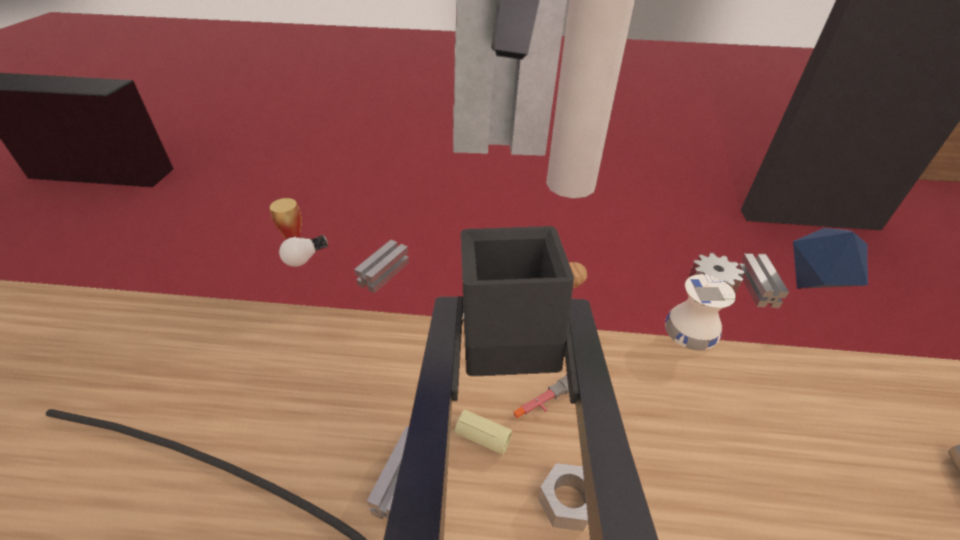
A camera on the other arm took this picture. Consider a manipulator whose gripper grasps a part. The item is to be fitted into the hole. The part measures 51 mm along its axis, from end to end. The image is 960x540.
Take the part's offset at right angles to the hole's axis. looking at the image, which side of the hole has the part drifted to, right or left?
left
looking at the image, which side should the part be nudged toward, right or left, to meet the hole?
right
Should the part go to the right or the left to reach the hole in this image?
The right
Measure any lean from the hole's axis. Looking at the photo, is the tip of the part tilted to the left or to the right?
To the left.
